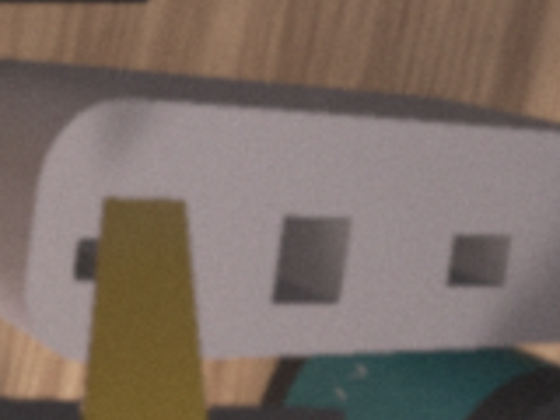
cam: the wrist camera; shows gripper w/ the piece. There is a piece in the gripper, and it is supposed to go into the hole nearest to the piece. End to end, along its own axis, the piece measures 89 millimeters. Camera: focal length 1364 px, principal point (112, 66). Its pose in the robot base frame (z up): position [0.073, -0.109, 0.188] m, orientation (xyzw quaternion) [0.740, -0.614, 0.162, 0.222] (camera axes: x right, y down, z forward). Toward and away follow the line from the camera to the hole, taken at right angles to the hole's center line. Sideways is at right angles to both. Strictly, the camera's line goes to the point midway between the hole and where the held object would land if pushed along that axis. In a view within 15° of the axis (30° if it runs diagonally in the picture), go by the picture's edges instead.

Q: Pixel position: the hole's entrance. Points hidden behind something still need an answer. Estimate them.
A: (111, 259)

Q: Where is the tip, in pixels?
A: (144, 217)

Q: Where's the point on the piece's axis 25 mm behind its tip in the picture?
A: (144, 293)

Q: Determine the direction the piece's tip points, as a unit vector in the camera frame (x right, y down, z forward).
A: [0.02, -0.21, 0.98]

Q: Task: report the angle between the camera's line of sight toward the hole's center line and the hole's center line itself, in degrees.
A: 35

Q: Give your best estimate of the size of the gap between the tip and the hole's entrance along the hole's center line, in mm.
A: 6.0

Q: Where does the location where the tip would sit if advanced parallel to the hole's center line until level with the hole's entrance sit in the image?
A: (118, 206)

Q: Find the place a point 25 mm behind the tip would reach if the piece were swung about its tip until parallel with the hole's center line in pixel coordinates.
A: (268, 269)

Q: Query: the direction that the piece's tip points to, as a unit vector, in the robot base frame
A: [0.18, -0.50, -0.85]

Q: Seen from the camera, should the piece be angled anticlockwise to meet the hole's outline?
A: No

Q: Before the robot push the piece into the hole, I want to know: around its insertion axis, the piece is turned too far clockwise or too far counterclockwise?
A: Too far counterclockwise

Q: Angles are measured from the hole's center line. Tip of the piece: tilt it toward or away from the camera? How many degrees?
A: Toward, 27°

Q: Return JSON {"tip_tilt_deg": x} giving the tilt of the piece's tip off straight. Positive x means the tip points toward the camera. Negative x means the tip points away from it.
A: {"tip_tilt_deg": -27}

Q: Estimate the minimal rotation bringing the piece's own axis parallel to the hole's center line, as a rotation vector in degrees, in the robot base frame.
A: [30, 11, 0]

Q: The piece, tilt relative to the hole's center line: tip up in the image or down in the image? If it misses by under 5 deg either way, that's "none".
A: up
